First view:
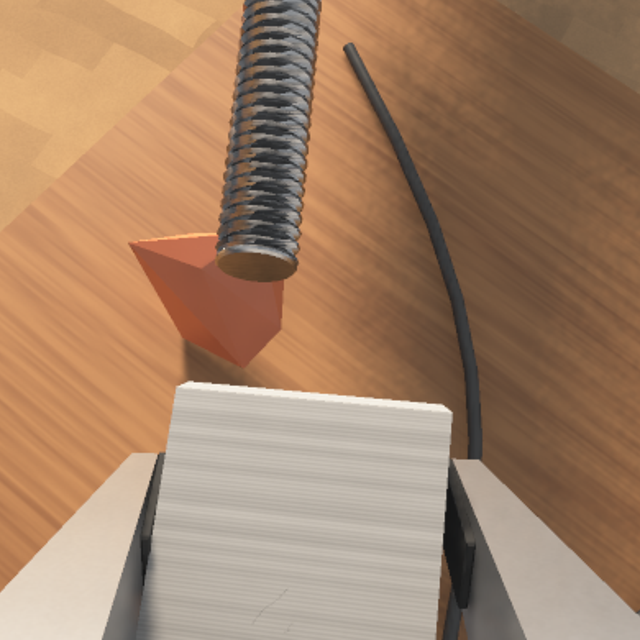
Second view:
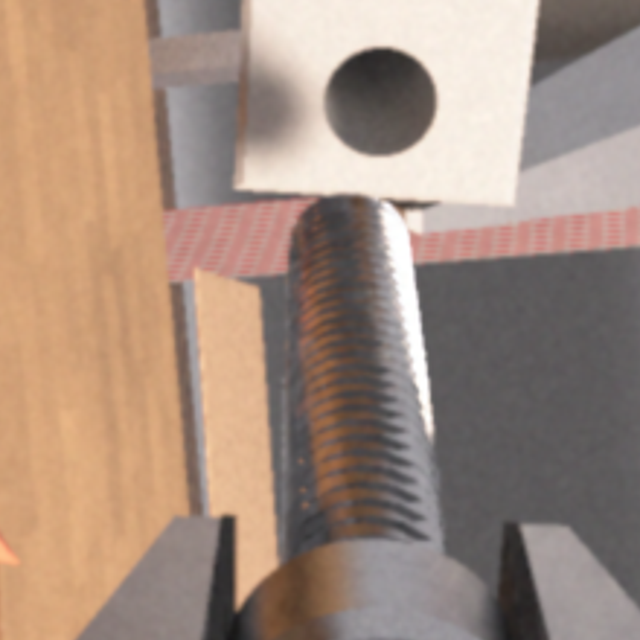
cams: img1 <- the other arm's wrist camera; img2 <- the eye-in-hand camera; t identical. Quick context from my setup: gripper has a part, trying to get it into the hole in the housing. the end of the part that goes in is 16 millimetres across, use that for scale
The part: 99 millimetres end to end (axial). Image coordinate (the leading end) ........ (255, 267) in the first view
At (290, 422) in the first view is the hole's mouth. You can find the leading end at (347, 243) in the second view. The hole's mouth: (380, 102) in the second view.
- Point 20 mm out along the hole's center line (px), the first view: (303, 312)
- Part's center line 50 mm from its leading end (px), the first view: (279, 35)
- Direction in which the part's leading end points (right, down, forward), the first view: [-0.09, 0.96, -0.27]
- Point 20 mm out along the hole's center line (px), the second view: (383, 146)
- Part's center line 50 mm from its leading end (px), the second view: (357, 435)
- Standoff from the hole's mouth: 29.8 mm
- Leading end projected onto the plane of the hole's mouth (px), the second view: (346, 169)
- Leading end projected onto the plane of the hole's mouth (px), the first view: (233, 422)

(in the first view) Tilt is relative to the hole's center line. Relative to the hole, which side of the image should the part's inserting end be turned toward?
Left

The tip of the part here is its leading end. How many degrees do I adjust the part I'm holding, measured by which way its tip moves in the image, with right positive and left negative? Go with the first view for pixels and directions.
-2°

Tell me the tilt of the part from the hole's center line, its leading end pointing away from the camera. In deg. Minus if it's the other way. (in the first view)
1

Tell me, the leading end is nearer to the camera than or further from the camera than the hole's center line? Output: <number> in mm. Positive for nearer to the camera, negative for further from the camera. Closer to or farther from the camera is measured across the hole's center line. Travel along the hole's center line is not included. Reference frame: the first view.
-5.8

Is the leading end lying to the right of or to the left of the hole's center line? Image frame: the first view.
Left

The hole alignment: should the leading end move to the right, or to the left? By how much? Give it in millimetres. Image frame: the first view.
Right, 9.7 mm

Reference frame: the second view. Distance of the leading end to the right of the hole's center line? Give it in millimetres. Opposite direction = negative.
-5.3
